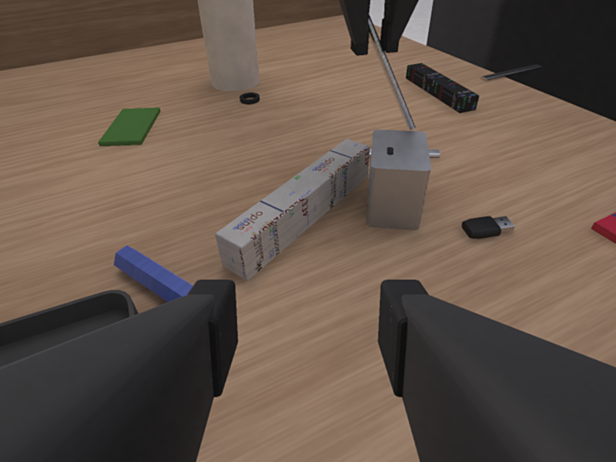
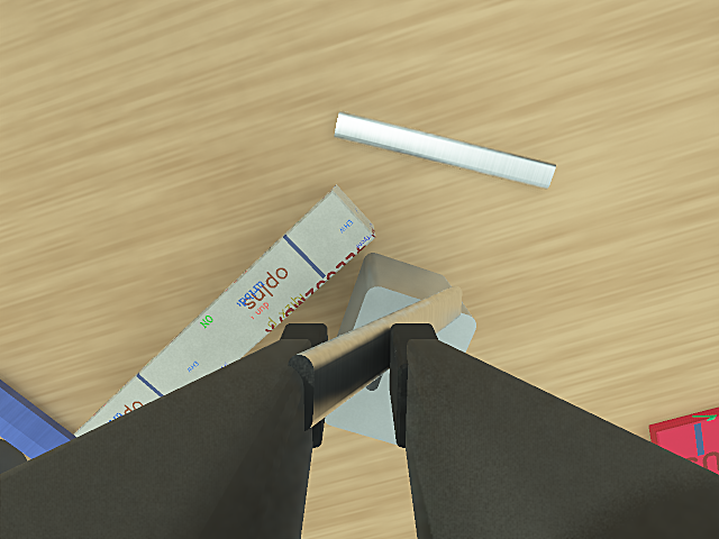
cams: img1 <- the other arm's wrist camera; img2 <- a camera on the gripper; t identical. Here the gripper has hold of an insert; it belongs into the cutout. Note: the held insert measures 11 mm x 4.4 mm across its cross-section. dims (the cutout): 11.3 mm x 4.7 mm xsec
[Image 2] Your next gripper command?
Swing the insert's rear end 22° right and 18° farther from the camera, pivoting on its leading end. Roll it 19° clockwise, as seen from its rear end. Move the insert 32.7 mm left and 19.2 mm farther from the camera. Then push it straight in.
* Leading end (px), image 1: [411, 126]
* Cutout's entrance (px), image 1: [390, 151]
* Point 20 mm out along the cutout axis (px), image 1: [393, 124]
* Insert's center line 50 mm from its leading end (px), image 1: [385, 65]
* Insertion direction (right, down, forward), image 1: [0.03, 0.76, 0.65]
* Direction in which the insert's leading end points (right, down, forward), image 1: [0.48, 0.72, 0.51]
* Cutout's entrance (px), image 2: [374, 376]
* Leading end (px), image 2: [454, 302]
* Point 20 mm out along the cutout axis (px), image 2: [377, 409]
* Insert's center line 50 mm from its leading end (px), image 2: [401, 333]
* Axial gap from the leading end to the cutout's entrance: 1.7 mm
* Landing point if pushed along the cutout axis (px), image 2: [453, 300]
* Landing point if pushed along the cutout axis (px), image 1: [410, 129]
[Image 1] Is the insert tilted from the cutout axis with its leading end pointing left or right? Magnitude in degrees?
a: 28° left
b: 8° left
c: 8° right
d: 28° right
d
